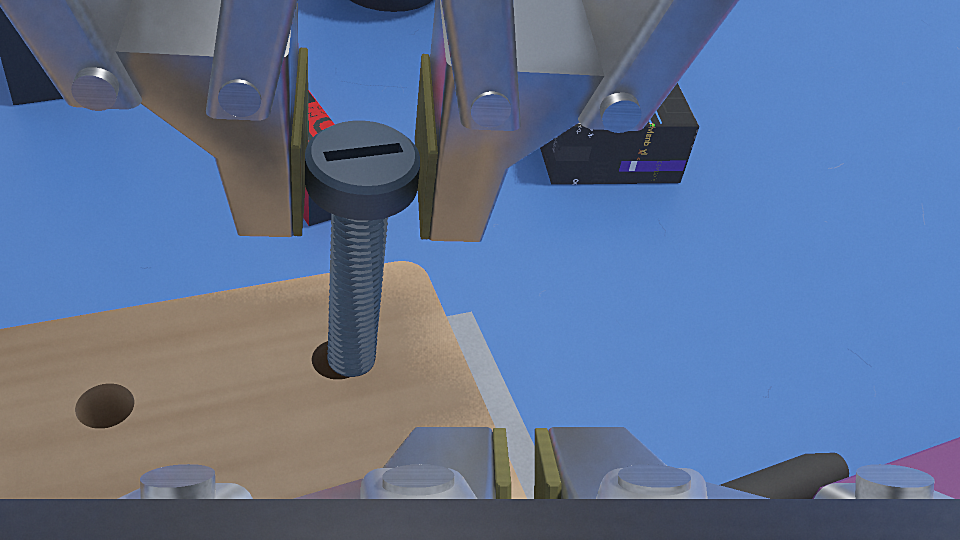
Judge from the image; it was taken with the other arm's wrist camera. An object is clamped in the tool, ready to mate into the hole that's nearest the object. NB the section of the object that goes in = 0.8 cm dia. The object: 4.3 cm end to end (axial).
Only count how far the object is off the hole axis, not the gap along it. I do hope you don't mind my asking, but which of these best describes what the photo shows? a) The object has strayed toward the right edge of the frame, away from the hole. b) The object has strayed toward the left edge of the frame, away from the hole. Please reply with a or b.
a
